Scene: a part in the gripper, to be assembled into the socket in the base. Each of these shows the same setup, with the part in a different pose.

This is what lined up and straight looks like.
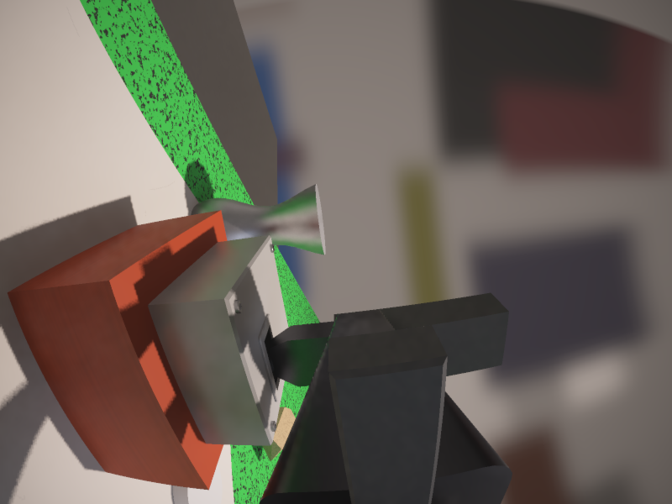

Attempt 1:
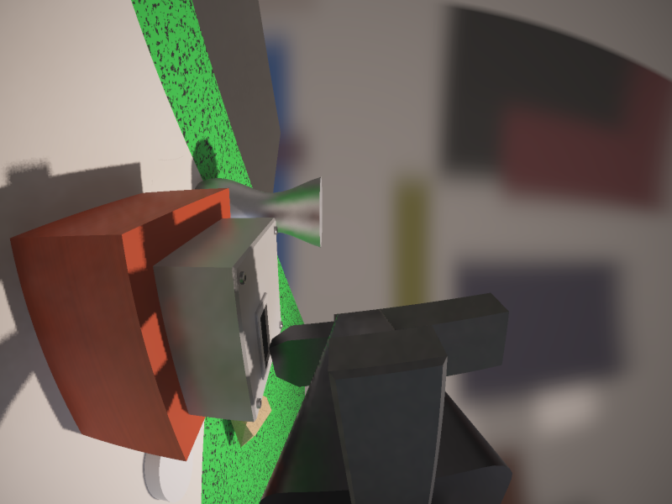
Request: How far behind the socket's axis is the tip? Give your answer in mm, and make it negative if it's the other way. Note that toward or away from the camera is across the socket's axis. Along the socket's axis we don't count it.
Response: -0.7
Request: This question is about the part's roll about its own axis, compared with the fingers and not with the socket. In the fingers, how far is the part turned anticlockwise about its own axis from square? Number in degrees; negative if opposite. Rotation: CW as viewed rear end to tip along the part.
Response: 0
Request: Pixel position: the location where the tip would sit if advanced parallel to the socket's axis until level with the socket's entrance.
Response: (265, 357)
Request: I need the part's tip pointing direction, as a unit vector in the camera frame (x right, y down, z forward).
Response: [-0.99, 0.12, 0.05]

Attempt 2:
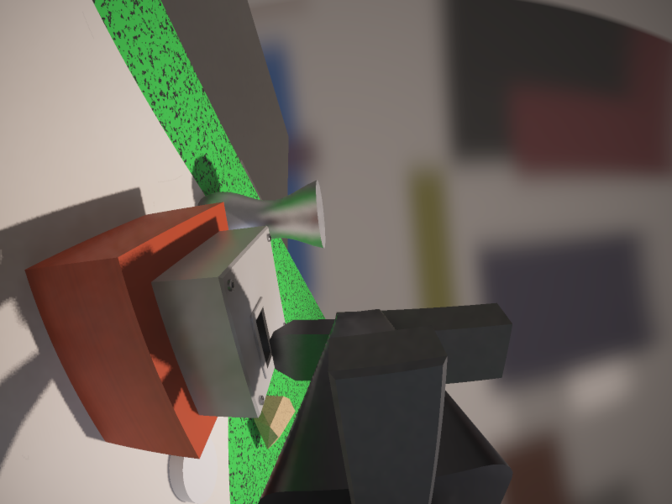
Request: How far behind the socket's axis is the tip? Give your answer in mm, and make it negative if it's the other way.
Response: -8.1
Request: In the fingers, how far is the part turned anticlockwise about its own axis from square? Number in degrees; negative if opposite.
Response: 0
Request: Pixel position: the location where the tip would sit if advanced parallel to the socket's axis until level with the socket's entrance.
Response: (260, 350)
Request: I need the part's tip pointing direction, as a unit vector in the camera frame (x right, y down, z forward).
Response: [-0.99, 0.05, 0.12]

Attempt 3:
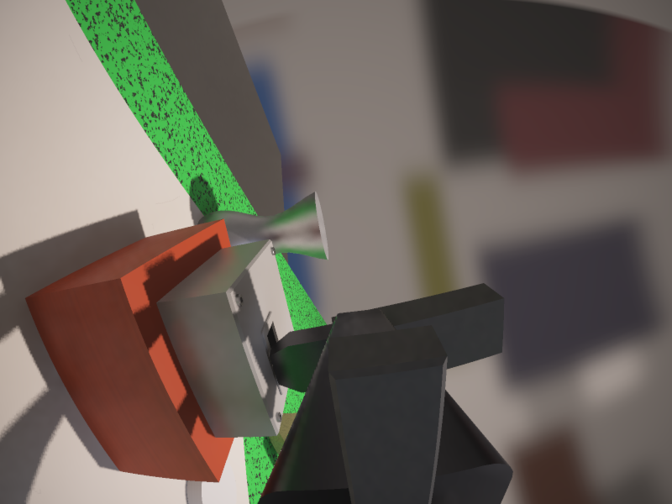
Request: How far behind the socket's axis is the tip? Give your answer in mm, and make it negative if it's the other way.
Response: -8.3
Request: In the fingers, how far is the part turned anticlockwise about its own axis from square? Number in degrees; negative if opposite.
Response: -2
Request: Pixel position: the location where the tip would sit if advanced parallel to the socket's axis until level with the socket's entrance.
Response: (273, 365)
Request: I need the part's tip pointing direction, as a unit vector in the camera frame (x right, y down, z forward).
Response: [-0.98, 0.19, -0.01]

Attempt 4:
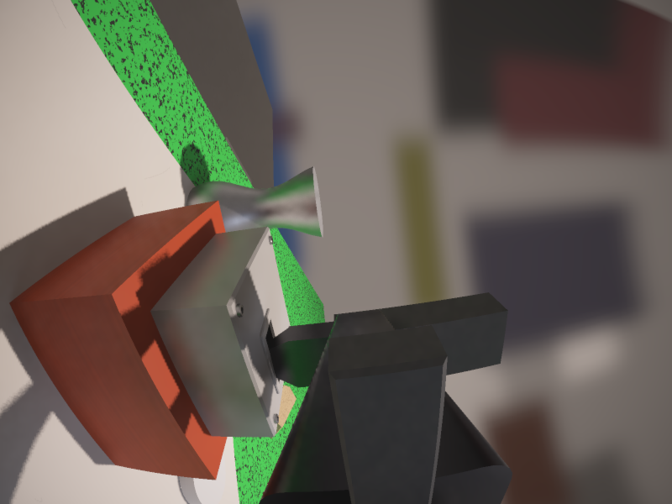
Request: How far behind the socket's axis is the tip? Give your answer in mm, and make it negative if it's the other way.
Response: -4.4
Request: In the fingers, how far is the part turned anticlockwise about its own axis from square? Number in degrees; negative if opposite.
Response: 0
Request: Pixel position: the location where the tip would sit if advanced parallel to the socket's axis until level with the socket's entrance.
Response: (272, 358)
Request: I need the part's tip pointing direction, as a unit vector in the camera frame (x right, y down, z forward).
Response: [-0.99, 0.12, 0.01]

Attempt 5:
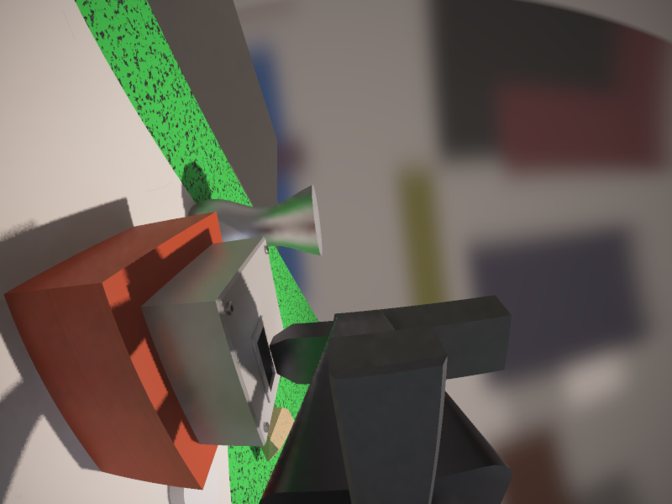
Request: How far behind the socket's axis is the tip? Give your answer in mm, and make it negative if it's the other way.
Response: 2.6
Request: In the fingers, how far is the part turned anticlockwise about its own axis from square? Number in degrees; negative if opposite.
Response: 0
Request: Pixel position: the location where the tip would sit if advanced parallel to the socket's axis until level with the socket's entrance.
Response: (268, 355)
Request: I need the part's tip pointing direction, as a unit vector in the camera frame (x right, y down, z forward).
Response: [-0.99, 0.11, 0.12]

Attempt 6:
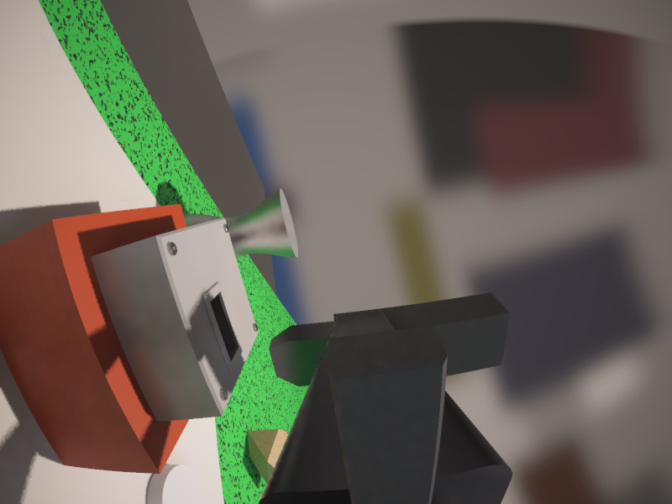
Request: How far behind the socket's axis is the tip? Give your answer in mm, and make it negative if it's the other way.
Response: 11.4
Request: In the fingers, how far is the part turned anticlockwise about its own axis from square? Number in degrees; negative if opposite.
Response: 2
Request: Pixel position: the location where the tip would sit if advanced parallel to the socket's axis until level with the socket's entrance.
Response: (242, 363)
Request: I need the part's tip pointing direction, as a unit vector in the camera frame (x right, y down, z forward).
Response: [-0.99, 0.12, 0.05]

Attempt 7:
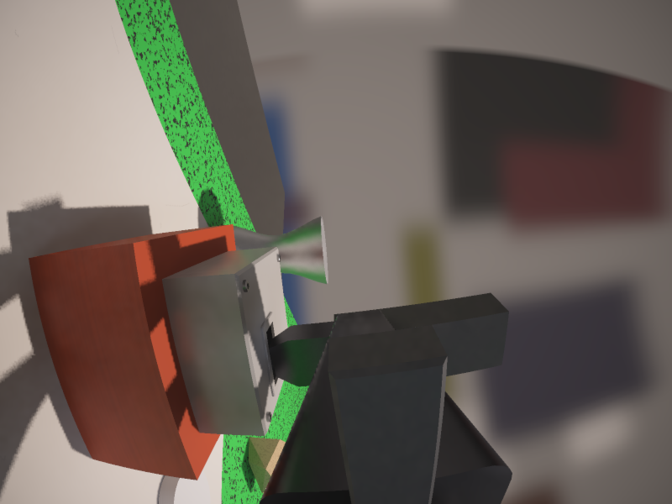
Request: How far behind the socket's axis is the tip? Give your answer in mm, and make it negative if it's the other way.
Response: -4.8
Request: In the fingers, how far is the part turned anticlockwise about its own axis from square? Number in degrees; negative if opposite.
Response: 0
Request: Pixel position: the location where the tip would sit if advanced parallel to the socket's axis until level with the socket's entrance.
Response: (271, 358)
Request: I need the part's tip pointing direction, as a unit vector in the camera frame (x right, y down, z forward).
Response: [-0.99, 0.12, 0.05]
